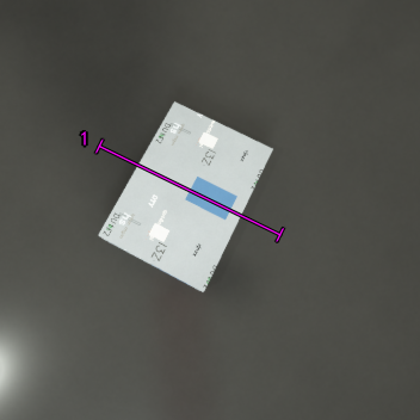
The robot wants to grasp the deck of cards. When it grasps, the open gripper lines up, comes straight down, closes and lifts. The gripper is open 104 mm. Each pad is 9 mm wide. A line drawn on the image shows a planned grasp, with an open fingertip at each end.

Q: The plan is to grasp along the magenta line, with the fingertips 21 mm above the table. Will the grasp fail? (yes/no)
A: yes
